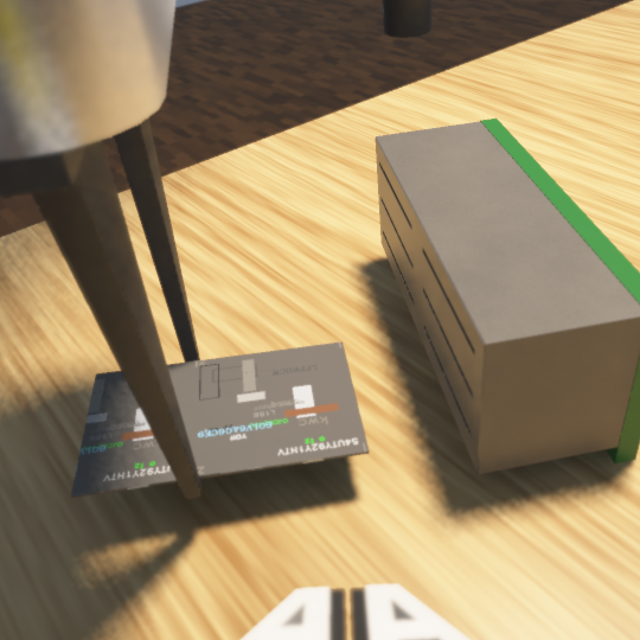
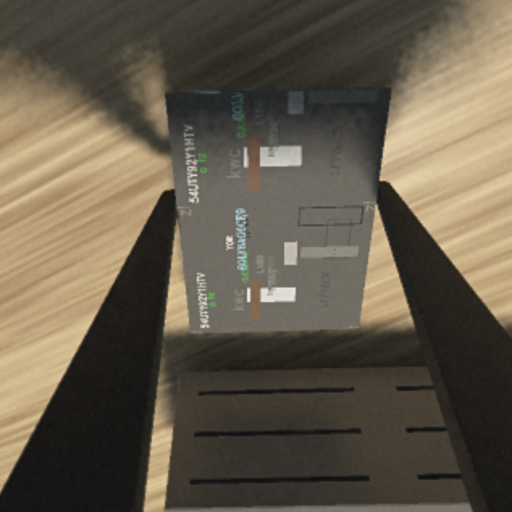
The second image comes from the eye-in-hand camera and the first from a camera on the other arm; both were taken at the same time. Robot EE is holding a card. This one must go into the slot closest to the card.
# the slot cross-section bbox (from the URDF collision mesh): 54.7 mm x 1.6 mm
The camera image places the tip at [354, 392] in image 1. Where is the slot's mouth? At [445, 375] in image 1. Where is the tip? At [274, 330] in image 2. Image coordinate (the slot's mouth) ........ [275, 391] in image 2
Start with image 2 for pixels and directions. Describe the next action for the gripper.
Swing the card's tail end 2° away from the camera, pivoting on its tip. Then push it straight in.
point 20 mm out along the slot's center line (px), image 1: [386, 386]
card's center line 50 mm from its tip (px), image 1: [200, 413]
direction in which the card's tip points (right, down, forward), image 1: [0.99, -0.13, 0.11]
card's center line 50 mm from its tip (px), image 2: [276, 208]
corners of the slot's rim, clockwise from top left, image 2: [199, 391], [351, 387], [352, 391], [199, 395]
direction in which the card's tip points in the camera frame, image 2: [0.01, 0.79, 0.61]
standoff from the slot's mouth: 30.6 mm
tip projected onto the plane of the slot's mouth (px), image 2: [275, 391]
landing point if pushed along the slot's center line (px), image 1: [445, 375]

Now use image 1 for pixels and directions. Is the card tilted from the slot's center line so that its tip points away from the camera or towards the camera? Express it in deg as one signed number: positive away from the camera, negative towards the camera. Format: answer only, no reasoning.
1

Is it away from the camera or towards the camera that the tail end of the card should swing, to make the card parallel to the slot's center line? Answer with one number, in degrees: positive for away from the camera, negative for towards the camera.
1

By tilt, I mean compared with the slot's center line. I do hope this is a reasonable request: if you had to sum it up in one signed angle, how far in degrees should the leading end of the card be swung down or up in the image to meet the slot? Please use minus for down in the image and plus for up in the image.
+2°

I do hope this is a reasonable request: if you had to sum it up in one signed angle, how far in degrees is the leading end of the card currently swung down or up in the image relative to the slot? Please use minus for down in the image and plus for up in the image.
-2°
